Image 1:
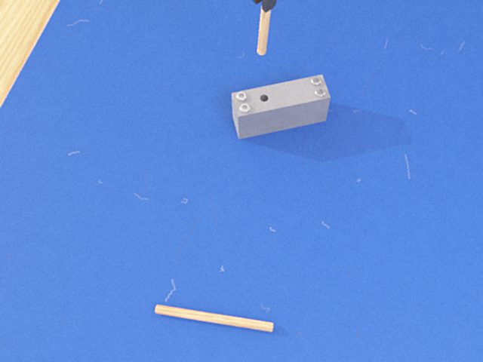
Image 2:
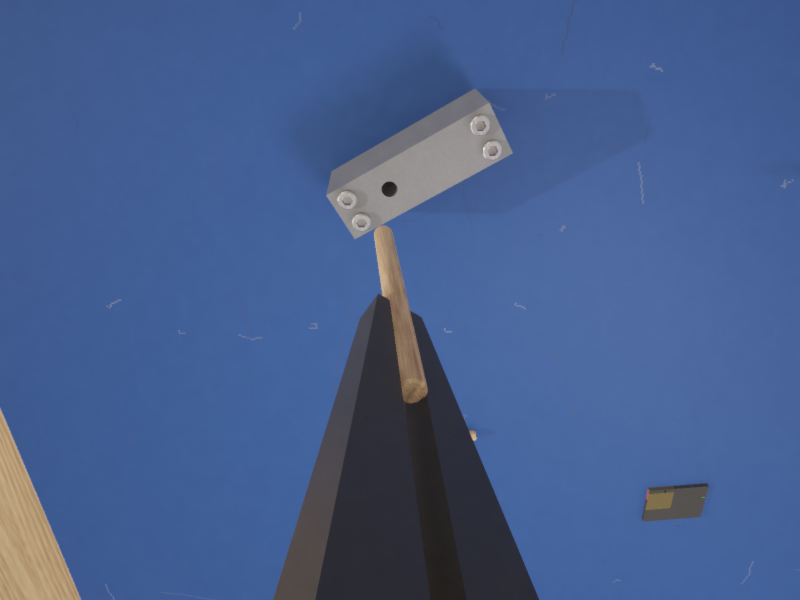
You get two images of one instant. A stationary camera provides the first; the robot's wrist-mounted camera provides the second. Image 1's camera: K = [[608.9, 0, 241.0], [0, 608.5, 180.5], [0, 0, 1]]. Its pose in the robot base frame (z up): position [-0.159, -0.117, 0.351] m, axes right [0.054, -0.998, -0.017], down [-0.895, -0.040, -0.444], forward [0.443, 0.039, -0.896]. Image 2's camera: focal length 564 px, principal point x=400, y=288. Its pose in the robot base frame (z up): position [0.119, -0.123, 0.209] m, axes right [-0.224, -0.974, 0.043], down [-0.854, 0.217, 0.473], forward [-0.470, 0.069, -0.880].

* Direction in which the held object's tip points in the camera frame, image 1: [-0.04, 0.45, 0.89]
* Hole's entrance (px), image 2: x=389, y=189
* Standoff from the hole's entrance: 42.7 mm
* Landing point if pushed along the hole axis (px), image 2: x=381, y=183
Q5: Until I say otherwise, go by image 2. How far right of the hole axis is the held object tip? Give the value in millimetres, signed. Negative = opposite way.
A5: -2.7
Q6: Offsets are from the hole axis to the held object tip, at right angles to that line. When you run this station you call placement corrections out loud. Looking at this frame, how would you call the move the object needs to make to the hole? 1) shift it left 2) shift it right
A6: 2
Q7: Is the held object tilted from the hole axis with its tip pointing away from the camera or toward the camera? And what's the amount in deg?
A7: 1° away
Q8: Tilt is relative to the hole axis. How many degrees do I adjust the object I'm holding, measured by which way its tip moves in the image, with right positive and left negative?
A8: 3°
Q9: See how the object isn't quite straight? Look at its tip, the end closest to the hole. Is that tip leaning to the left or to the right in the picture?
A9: Left
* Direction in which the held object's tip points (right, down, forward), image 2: [-0.09, -0.45, 0.89]
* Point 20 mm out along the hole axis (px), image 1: x=264, y=79
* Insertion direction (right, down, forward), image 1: [0.02, 0.44, 0.90]
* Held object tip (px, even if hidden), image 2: x=383, y=233
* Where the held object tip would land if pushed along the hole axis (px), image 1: x=260, y=94
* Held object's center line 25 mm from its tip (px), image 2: x=390, y=274
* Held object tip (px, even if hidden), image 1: x=261, y=52
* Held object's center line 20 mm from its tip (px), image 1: x=264, y=28
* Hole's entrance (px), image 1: x=264, y=98
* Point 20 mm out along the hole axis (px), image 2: x=391, y=210
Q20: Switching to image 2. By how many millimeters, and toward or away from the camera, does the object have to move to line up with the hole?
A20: 2.1 mm away from the camera.
